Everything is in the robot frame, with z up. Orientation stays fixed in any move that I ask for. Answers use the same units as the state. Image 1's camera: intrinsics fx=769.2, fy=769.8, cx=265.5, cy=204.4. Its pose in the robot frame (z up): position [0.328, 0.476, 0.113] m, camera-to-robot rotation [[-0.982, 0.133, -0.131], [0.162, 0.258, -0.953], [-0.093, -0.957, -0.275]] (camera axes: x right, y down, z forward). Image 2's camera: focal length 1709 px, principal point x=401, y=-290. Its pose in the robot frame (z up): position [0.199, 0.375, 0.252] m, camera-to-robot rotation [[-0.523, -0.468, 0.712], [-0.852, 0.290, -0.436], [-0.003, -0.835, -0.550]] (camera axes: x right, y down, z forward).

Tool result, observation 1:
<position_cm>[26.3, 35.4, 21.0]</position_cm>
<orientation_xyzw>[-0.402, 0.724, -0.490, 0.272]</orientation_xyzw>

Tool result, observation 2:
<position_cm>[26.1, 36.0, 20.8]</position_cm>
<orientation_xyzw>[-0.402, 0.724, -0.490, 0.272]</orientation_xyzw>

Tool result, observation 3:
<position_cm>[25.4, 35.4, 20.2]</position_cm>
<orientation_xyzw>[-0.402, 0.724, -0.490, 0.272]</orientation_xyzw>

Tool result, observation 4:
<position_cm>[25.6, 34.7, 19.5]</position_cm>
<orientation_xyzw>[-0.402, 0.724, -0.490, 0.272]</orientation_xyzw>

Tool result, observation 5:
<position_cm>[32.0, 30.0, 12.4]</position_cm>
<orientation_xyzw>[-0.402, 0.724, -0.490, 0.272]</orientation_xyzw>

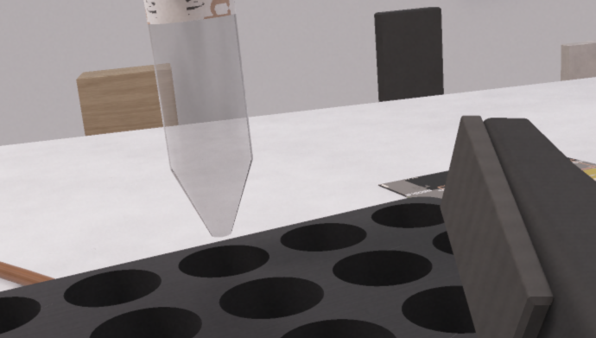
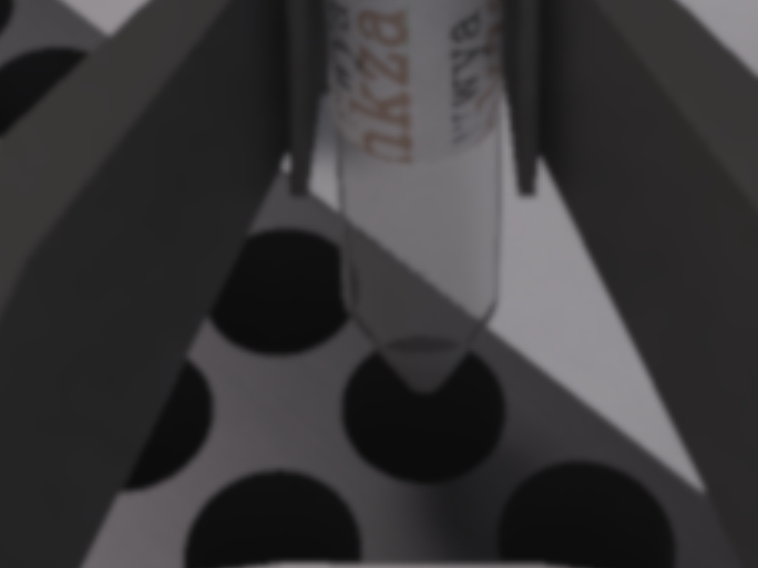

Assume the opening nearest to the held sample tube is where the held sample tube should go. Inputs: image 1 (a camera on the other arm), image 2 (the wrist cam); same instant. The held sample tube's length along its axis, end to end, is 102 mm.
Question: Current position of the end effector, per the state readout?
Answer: [32.0, 30.0, 12.4]
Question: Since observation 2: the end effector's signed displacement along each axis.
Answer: [5.9, -6.0, -8.4]
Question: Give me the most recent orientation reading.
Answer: [-0.402, 0.724, -0.490, 0.272]
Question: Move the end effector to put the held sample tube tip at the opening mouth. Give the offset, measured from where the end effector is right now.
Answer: [0.0, 0.0, -0.7]
